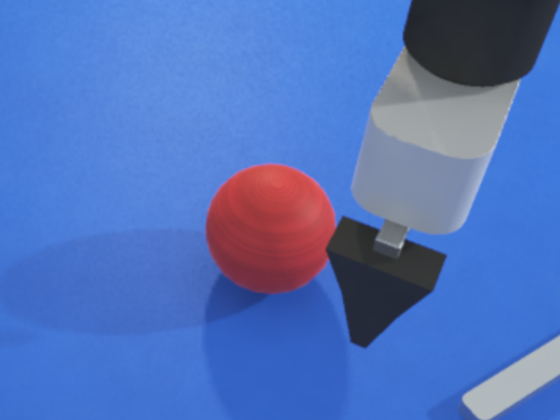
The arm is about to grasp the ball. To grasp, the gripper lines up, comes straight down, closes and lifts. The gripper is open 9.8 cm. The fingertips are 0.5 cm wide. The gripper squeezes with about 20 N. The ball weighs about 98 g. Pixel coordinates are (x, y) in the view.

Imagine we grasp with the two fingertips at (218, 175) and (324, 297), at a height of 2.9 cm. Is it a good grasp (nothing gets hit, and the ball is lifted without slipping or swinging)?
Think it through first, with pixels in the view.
Way in: clear.
The fingers overlap it by 3.8 cm from their tips.
Width at the pads: 6.7 cm
Once gripped, the pads press on it head-on.
Weight: about 98 g
Center of mass: (270, 228), 0.1 cm horizontally from the middle of where it's gripped
The pads can hold that.
Answer: Yes.
